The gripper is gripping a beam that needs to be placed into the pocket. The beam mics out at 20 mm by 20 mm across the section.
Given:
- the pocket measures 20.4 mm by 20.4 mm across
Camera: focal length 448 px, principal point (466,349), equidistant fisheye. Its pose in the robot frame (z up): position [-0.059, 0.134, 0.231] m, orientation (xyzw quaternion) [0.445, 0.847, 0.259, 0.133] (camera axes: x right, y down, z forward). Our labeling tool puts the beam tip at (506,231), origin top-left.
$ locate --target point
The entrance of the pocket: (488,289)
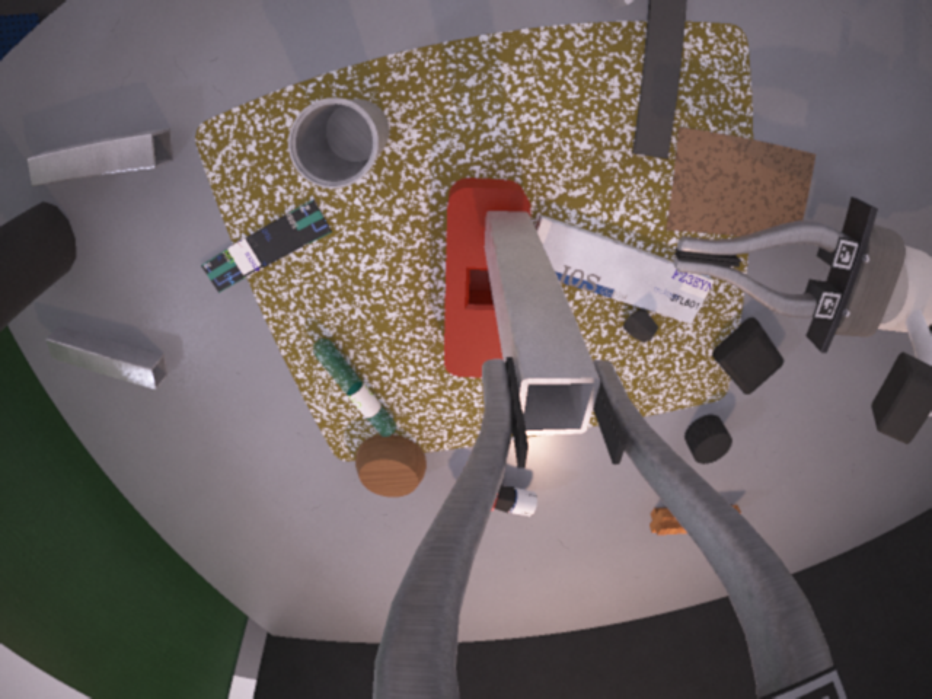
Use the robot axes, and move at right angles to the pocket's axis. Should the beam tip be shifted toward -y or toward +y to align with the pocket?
+y
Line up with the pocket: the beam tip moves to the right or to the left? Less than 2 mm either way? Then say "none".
left
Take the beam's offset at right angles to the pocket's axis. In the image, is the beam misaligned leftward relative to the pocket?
No
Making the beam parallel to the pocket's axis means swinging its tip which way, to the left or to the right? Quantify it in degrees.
right, 1°
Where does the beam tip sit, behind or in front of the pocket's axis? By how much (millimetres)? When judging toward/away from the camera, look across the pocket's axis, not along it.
in front, 32.3 mm
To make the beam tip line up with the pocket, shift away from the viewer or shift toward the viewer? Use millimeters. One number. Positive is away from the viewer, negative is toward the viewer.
32.3
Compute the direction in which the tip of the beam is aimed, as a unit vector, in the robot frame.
[-0.03, -0.06, -1.00]
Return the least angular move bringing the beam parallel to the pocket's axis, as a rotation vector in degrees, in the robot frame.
[3, -2, 0]
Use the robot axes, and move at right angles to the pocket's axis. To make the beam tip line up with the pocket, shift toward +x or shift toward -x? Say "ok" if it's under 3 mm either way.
+x
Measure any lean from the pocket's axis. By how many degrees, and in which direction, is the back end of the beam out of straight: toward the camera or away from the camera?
4°, away from the camera
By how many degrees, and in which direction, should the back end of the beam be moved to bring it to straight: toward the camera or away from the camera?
4°, toward the camera
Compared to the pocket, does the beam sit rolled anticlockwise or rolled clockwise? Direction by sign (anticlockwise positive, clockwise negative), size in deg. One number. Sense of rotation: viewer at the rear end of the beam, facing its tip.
1
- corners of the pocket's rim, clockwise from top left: (470,270), (510,272), (506,307), (468,306)
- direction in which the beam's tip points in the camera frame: [-0.03, -0.60, 0.80]
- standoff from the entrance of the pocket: 6.8 mm
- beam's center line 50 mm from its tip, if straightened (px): (518,274)
